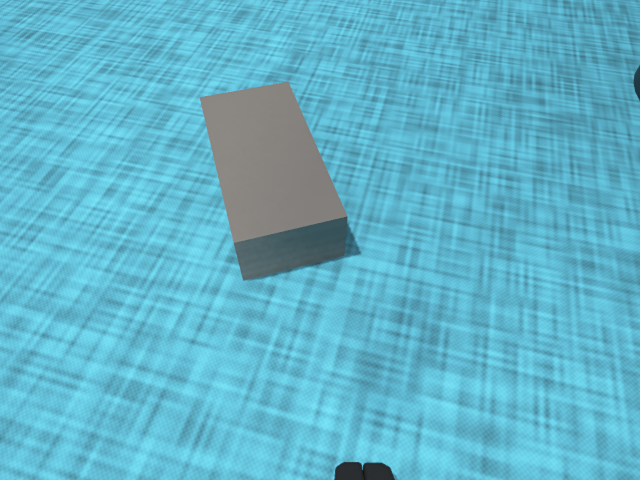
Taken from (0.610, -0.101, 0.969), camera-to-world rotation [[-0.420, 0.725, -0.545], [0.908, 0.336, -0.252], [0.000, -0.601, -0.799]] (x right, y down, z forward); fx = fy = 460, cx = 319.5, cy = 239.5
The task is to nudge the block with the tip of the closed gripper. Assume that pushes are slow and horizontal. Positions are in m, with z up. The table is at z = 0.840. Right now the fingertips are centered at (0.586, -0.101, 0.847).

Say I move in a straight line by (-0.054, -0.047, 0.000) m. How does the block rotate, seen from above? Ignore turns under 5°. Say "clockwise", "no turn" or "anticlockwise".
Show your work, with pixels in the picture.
The push goes from (362, 468) to (289, 241).
In the picture, it goes mostly up.
The center of mass is at (267, 171). Projected to the push's height, it's at (268, 178).
The push's line passes through the center of mass.
Pushing up, through the center of mass, slides it with almost no turn.
Answer: no turn

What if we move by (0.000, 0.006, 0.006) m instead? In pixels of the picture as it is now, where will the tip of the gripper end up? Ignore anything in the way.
(387, 474)
